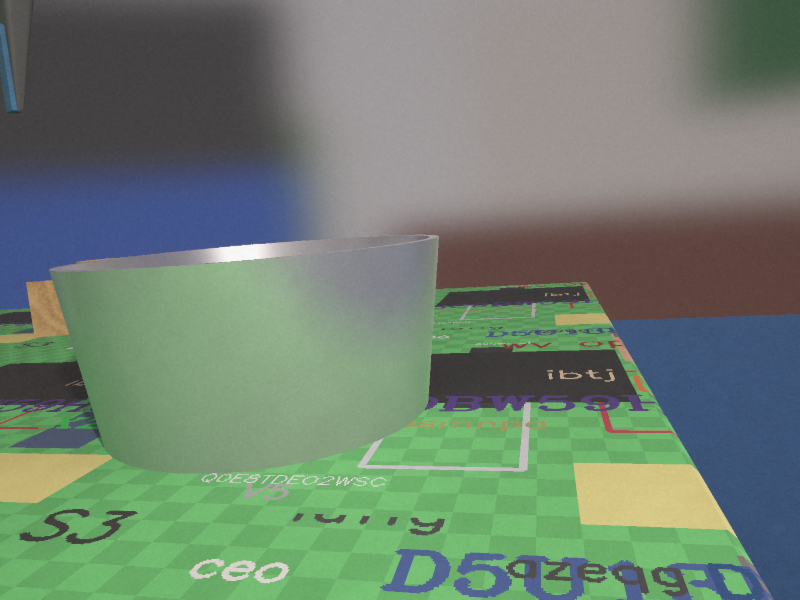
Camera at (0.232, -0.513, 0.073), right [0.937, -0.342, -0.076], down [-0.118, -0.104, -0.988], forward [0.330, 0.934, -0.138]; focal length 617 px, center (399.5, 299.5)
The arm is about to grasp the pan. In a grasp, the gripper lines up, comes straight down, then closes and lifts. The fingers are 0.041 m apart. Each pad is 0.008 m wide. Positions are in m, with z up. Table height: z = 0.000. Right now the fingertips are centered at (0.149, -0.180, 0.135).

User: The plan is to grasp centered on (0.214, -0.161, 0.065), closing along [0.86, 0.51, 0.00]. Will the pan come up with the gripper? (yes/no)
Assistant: no
